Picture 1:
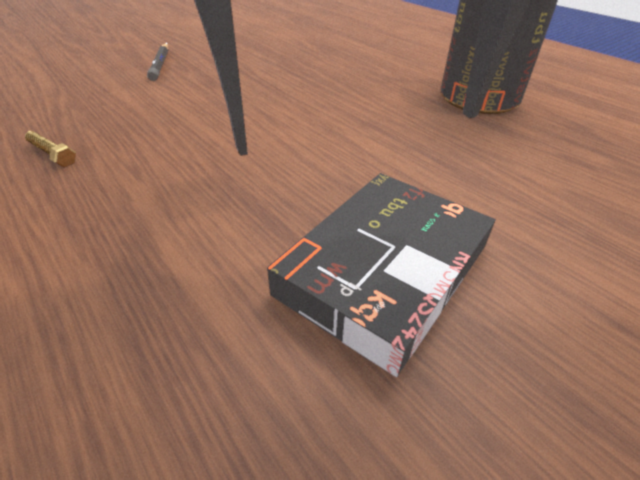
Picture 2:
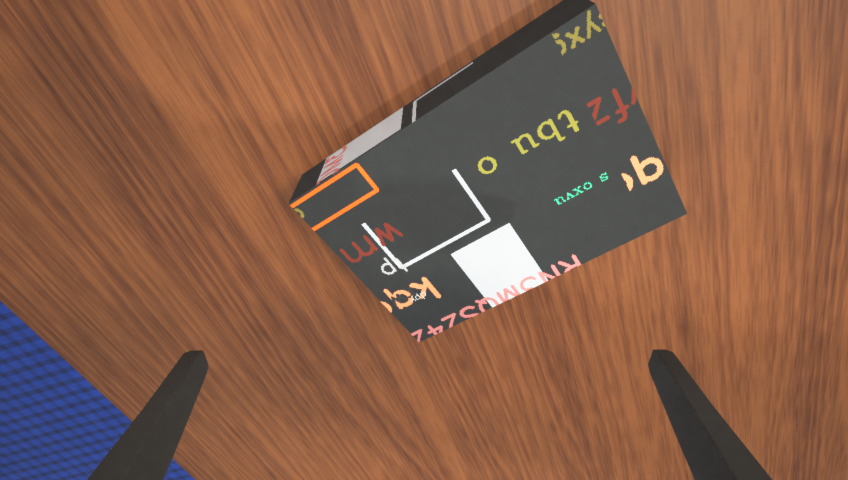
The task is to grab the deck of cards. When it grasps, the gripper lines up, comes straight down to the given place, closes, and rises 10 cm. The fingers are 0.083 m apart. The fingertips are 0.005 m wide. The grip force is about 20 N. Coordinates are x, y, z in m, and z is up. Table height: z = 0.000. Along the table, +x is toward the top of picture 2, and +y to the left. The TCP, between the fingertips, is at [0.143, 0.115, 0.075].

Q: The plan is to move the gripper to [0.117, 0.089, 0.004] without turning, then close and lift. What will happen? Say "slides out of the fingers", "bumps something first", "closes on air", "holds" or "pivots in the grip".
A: bumps something first

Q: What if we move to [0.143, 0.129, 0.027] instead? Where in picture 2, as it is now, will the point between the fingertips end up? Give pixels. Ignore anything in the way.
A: [374, 222]

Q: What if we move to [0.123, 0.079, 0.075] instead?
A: [601, 426]

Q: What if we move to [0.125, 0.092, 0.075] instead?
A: [538, 419]

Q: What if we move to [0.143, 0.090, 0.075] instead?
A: [563, 358]

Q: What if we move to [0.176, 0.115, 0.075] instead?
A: [428, 206]

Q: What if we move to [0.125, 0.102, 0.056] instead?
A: [481, 352]

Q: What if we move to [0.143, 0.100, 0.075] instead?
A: [508, 357]

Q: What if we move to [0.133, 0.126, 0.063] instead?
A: [379, 348]
